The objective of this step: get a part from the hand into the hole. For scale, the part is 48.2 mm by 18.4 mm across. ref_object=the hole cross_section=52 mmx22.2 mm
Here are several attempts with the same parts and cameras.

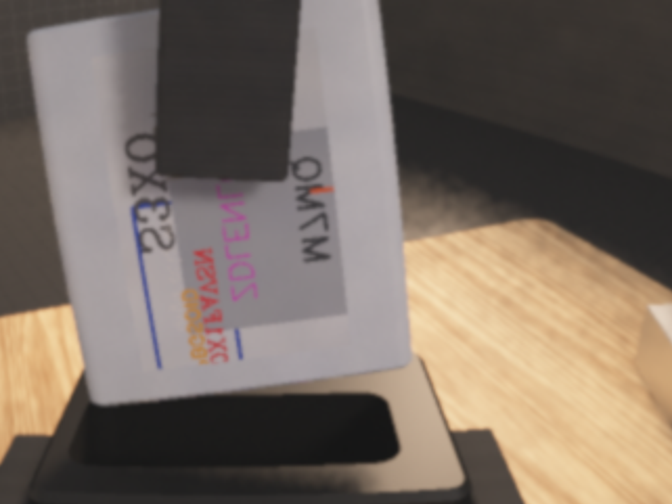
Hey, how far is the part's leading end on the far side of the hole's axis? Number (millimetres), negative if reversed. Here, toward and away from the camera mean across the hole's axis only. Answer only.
0
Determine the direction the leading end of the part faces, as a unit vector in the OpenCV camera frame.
[0.12, 0.97, 0.21]
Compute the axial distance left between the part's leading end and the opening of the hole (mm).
11 mm

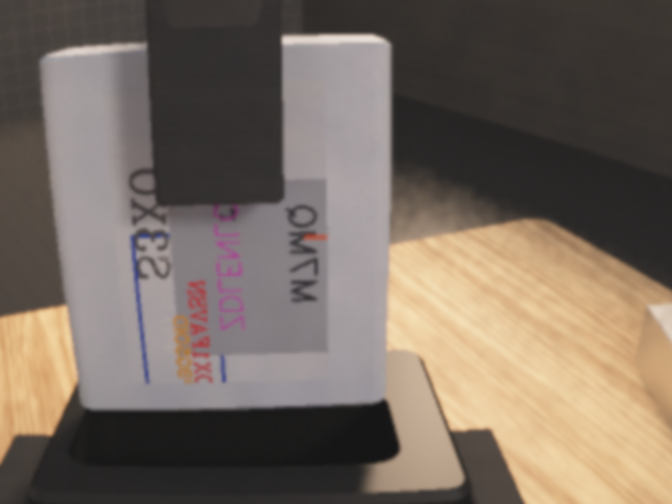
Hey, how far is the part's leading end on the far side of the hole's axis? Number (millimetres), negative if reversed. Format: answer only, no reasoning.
5
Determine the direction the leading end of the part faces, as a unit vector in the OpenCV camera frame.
[0.03, 0.95, 0.31]
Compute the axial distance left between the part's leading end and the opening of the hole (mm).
6 mm

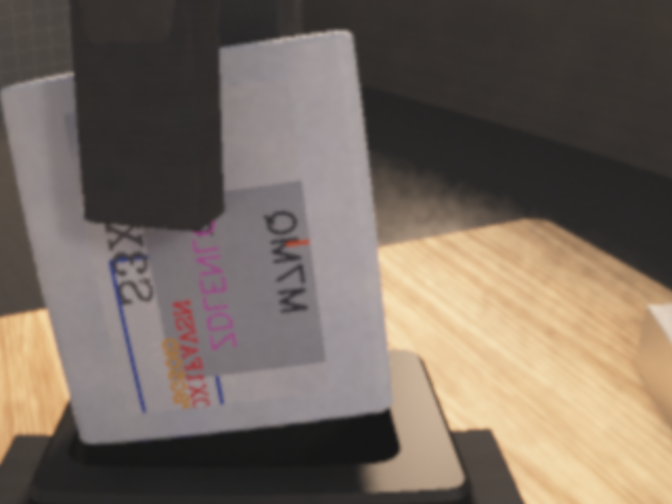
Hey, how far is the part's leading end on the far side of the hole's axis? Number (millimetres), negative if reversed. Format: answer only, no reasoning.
0
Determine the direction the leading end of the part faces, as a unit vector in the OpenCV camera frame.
[0.14, 0.95, 0.27]
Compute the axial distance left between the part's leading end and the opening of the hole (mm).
5 mm

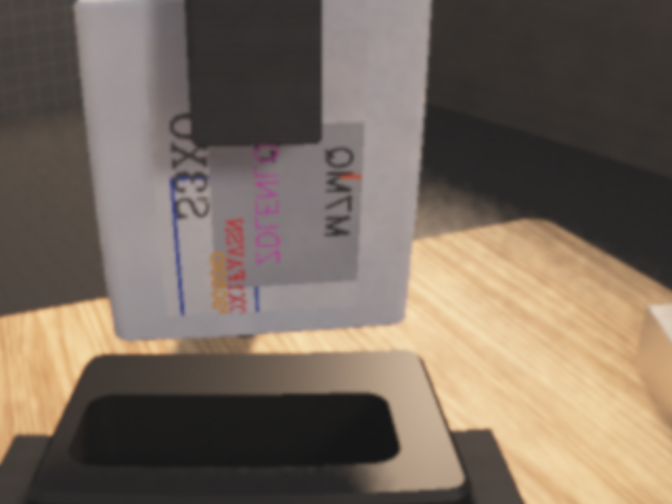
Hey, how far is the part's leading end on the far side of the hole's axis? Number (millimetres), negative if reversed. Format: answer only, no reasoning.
15
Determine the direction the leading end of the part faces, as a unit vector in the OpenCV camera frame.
[0.01, 0.87, 0.49]
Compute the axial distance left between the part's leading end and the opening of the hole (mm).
15 mm
